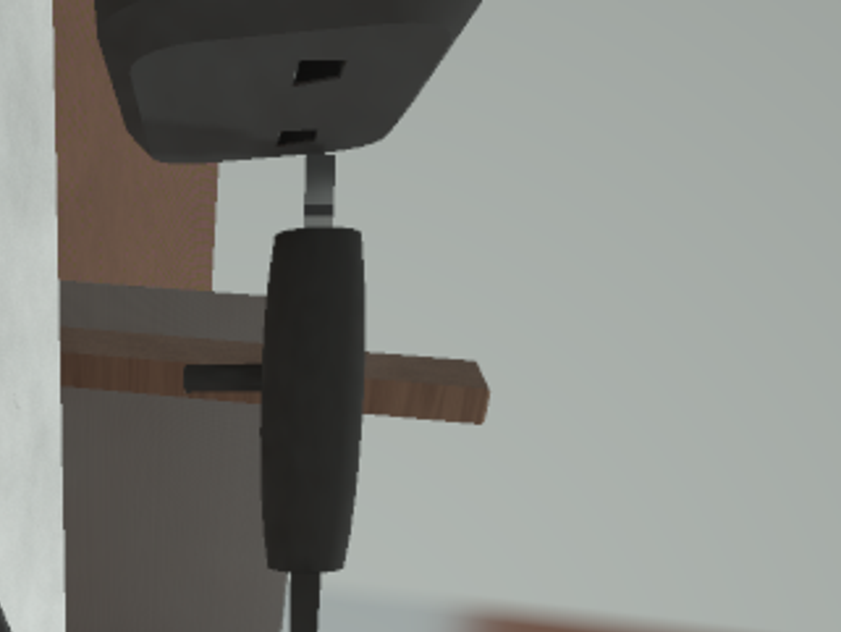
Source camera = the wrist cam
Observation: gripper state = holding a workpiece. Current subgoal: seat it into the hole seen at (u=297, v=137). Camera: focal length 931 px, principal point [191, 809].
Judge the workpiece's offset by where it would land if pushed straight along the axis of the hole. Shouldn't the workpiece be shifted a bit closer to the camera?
Yes

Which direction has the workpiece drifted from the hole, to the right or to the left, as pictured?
It has drifted to the right.

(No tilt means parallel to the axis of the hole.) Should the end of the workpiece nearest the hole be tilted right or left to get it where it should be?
left

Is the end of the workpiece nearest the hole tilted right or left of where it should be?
right
